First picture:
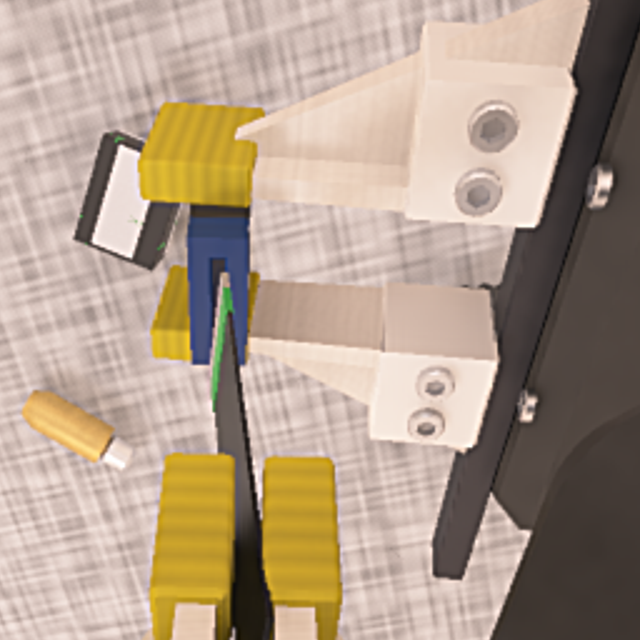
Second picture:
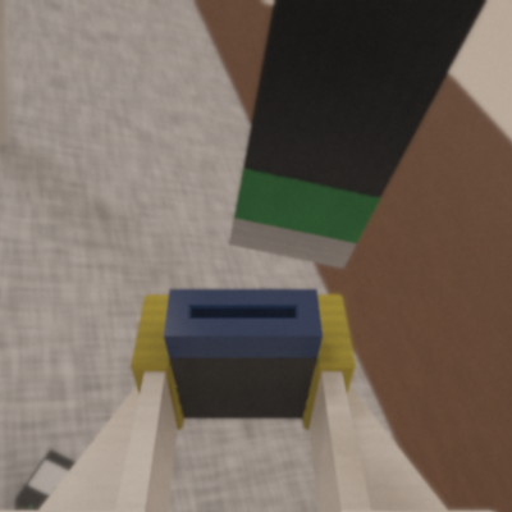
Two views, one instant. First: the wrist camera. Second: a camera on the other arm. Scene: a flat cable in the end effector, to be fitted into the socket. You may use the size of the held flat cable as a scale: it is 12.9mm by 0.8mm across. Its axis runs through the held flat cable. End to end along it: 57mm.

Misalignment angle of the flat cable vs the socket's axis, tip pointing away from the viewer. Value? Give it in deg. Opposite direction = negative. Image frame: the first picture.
9
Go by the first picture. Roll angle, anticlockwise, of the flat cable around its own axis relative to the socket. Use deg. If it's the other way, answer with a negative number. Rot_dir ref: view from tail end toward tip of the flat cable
-7
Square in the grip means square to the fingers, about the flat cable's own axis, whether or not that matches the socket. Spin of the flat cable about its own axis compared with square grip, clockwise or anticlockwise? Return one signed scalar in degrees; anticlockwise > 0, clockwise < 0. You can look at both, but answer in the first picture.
-6
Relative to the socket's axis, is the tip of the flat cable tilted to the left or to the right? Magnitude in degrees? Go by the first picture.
5° left
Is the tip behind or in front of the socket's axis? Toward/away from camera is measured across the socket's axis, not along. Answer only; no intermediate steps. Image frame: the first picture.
in front
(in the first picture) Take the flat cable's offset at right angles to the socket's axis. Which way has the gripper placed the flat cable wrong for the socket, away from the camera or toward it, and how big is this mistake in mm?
Toward the camera, 4.8 mm.
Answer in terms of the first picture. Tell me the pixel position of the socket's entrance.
[218, 305]
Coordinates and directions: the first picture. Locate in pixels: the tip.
[218, 323]
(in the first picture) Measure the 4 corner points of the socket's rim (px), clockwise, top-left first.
[211, 259], [224, 260], [224, 348], [212, 347]
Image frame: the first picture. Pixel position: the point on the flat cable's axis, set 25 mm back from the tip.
[230, 437]
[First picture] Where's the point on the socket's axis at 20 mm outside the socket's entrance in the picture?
[211, 403]
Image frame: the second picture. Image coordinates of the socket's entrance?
[243, 311]
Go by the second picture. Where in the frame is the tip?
[286, 254]
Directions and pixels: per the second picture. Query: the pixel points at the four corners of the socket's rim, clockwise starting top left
[190, 306], [295, 306], [296, 316], [189, 316]
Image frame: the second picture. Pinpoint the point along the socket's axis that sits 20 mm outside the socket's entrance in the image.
[243, 176]
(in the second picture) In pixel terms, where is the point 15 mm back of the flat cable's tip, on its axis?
[330, 132]
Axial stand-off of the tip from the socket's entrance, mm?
10.6 mm
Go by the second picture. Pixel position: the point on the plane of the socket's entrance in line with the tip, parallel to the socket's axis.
[280, 314]
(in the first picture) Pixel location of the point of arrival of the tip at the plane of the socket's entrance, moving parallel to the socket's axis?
[221, 274]
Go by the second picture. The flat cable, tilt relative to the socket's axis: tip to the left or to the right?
left
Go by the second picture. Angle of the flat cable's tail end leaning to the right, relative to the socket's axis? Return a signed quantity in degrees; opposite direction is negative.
9
